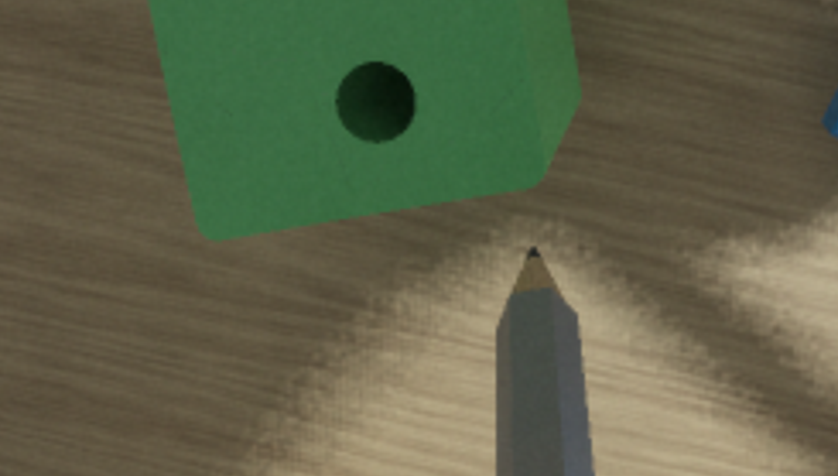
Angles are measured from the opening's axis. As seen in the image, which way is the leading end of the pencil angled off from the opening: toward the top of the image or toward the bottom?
top

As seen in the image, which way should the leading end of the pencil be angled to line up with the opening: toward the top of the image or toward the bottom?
bottom

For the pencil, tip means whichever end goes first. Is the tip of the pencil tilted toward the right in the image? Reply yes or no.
no

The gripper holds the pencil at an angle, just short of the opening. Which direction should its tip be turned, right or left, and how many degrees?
Right, 6 degrees

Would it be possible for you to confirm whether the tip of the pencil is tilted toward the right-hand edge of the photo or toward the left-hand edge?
It is tilted toward the left-hand edge.

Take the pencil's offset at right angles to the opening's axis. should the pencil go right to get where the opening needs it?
no

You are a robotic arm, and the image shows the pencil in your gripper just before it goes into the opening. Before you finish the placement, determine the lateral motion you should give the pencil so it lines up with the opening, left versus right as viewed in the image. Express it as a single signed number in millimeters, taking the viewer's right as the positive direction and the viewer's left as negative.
-19.8 mm

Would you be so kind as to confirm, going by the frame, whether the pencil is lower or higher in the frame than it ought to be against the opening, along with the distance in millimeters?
Lower, 18.6 mm
